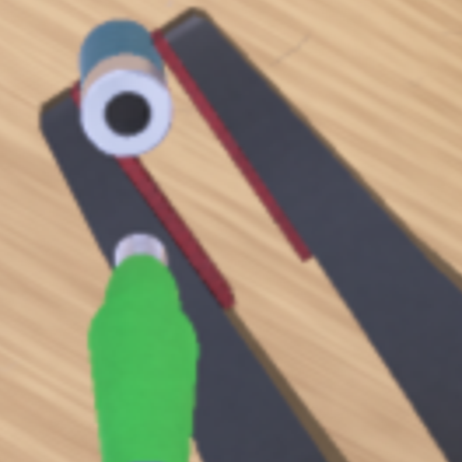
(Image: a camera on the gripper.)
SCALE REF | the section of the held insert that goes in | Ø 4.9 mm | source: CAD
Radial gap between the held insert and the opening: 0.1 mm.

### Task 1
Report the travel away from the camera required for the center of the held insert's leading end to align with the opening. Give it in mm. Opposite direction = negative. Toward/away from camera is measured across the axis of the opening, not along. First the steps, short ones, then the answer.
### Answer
Tip at (140, 256), opening at (127, 114)
Gap along the axis ≈ 27.9 mm
Pushed straight in, it lands at (128, 161)
Its miss has a component of 46.6 px away from the camera
Scale that way ≈ 8.36 px/mm
Offset = 46.6 / 8.36 = 5.6 mm
Answer: -5.6
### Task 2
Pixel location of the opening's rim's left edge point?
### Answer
(105, 117)
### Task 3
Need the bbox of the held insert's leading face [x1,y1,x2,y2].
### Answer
[114, 233, 165, 280]
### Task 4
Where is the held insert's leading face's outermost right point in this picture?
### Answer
(165, 253)
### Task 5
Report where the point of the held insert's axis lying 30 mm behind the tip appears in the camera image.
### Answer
(143, 401)
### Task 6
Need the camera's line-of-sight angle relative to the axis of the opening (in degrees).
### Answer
18°
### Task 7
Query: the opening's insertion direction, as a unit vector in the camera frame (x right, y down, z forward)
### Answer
[0.00, -0.34, 0.94]
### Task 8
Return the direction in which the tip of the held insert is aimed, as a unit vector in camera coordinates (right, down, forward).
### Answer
[0.03, -0.33, 0.94]
